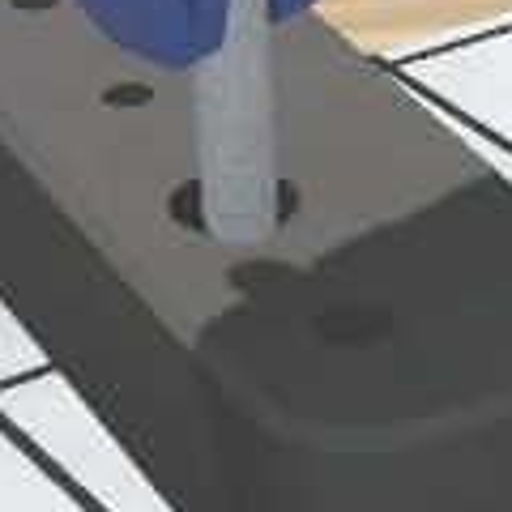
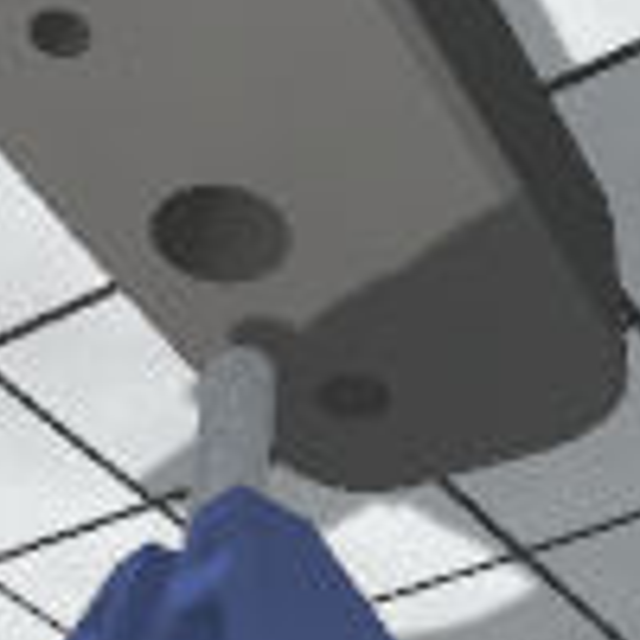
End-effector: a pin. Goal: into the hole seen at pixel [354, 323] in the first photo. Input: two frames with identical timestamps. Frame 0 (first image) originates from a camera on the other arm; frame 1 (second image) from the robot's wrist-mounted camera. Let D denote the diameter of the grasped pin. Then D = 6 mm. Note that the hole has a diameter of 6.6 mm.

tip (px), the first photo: [243, 242]
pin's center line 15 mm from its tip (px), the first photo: [232, 76]
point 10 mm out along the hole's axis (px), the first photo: [350, 213]
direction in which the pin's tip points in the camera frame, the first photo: [-0.02, 0.84, 0.54]
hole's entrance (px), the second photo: [353, 397]
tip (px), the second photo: [242, 354]
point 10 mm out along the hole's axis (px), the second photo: [348, 489]
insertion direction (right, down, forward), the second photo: [0.00, -0.67, 0.74]
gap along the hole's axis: 3 mm
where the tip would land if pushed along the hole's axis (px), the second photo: [245, 330]
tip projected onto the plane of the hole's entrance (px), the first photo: [245, 270]
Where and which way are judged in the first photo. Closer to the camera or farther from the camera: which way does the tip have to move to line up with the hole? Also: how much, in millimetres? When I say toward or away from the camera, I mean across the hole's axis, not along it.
9 mm closer
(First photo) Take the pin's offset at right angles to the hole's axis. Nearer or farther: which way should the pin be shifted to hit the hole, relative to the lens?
Nearer
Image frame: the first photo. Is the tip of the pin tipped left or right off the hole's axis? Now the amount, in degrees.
0°
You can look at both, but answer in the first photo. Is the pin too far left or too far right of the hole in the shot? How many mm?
Left, 9 mm
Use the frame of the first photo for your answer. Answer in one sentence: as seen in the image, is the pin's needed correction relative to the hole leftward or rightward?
Its needed correction is rightward.
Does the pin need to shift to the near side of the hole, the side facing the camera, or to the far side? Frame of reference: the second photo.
far
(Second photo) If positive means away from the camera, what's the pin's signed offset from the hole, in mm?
-8 mm
